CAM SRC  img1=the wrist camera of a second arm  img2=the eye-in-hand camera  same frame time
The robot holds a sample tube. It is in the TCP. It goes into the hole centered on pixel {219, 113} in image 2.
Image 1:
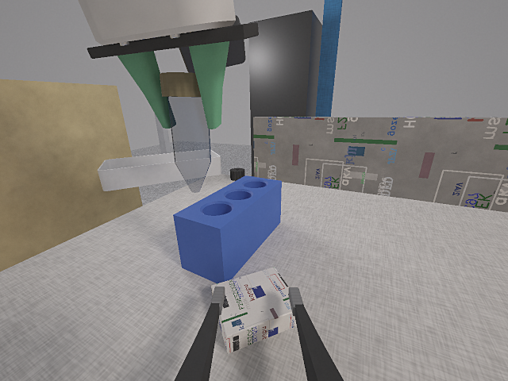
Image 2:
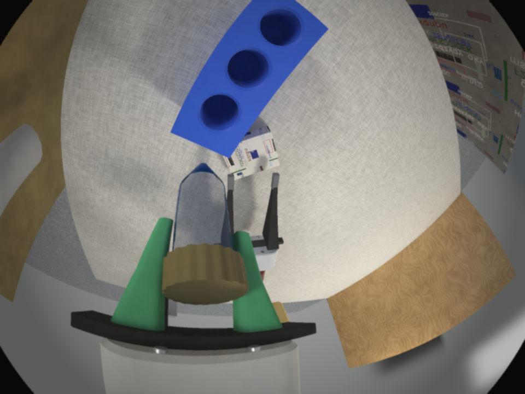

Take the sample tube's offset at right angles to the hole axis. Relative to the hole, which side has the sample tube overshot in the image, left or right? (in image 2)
Left
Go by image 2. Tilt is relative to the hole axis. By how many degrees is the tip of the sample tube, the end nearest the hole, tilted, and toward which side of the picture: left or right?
2.5° to the left
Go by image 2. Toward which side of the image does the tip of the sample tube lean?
Left
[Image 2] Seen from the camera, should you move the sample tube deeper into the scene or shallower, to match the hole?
Shallower
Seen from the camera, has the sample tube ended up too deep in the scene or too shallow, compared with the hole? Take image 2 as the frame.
Too deep
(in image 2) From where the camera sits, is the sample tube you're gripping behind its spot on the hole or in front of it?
Behind
